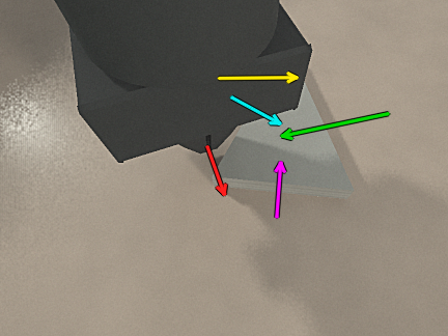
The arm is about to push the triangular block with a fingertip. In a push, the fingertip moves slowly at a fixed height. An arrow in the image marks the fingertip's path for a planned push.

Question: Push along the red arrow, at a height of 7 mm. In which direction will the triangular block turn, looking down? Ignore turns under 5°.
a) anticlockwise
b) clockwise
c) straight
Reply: a
